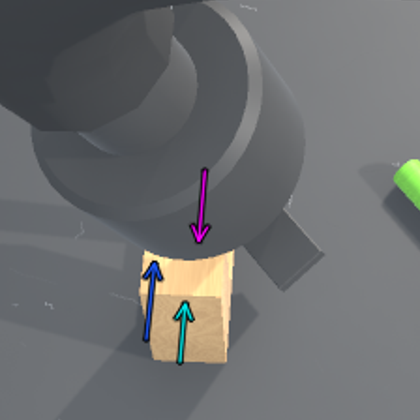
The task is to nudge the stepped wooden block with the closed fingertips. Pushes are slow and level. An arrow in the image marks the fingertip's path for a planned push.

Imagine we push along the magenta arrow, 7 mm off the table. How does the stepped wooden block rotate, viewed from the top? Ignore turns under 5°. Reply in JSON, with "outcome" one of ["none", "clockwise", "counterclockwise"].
{"outcome": "none"}
